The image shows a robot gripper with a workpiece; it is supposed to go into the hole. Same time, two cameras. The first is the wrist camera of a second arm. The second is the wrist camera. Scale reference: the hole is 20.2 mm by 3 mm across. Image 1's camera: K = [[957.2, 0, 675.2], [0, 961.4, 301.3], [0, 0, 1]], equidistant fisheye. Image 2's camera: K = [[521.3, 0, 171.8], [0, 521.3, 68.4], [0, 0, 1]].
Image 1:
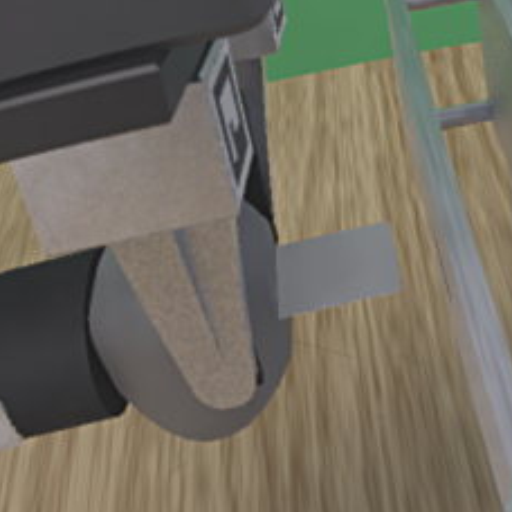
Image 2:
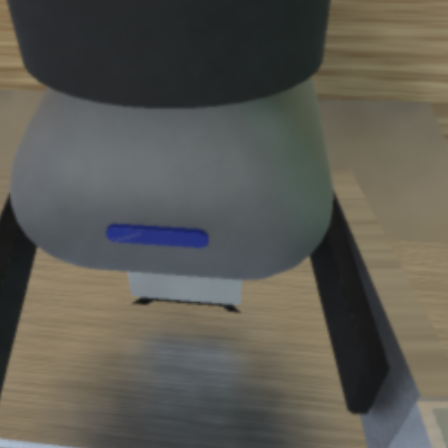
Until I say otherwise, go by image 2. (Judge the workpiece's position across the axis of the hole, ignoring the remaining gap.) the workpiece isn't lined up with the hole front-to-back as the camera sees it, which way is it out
forward, toward the camera
